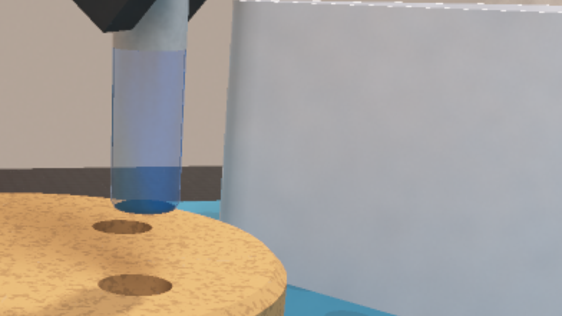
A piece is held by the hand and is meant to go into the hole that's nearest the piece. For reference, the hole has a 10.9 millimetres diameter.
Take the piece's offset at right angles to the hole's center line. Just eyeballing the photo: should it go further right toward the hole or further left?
It should go further left.

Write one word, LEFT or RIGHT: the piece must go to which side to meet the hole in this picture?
LEFT

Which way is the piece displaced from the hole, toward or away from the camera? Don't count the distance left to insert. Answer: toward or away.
away

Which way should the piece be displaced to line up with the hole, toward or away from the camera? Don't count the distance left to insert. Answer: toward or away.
toward
